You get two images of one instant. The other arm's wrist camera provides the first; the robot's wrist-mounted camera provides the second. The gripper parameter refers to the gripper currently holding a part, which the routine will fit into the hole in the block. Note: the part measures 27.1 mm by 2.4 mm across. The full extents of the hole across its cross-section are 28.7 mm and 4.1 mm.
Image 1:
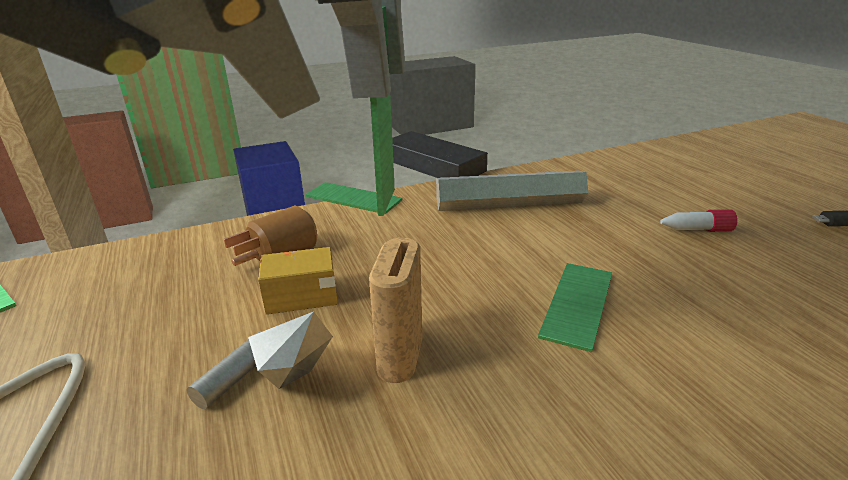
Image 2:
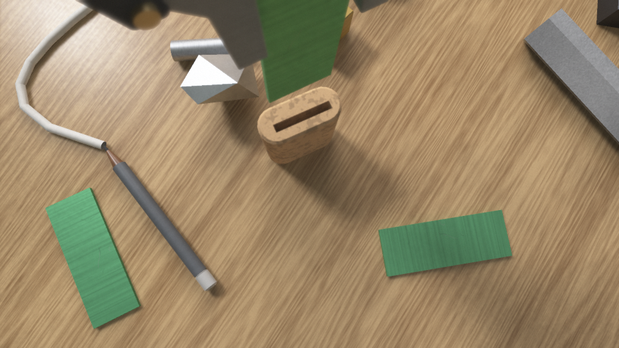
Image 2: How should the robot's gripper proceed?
Twist the part 2 degrees clockwise, as seen from its upper end. Shift the part 1.7 mm right and 3.9 mm towards the camera. Then push it straight in.
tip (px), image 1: [386, 202]
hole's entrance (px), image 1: [399, 258]
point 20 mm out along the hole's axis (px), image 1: [397, 218]
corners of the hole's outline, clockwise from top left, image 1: [400, 242], [409, 242], [397, 276], [388, 275]
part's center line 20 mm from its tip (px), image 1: [384, 157]
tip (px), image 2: [299, 86]
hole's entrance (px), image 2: [302, 116]
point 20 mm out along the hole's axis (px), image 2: [303, 102]
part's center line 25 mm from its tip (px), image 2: [300, 57]
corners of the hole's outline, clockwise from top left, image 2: [272, 124], [328, 100], [332, 108], [276, 132]
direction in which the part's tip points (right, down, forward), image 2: [-0.05, 0.16, 0.99]
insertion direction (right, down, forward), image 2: [-0.02, 0.14, 0.99]
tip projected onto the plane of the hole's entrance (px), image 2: [299, 108]
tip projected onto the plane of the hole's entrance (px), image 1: [390, 257]
